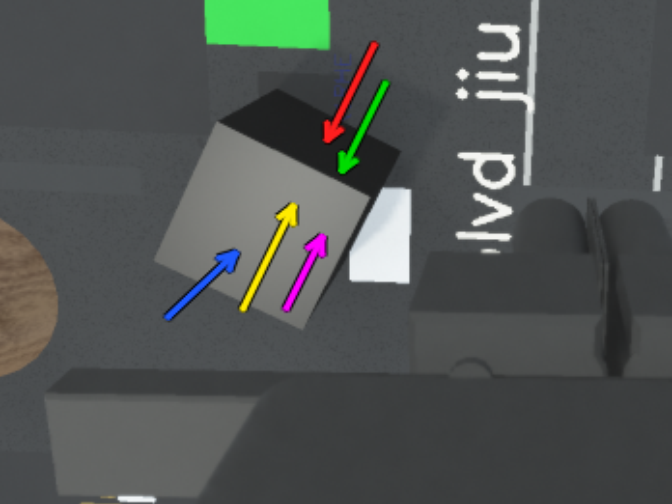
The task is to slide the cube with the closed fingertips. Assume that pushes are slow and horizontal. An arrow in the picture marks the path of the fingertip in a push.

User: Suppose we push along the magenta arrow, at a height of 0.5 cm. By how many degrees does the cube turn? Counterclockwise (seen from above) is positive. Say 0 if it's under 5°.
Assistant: 27
